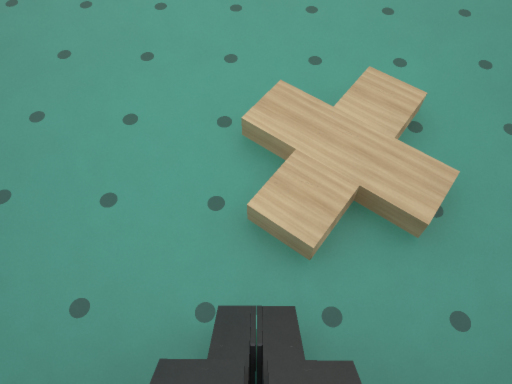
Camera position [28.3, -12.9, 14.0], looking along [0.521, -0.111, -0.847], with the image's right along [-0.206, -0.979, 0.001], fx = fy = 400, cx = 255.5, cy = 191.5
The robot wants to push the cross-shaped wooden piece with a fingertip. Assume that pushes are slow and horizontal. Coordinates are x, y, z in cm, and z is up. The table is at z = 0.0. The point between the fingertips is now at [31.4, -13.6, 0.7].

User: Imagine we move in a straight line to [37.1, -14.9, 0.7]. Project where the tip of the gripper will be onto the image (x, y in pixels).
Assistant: [259, 178]

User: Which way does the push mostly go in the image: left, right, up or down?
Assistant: up

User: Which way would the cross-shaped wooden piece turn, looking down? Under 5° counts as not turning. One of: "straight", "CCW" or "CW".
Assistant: CW
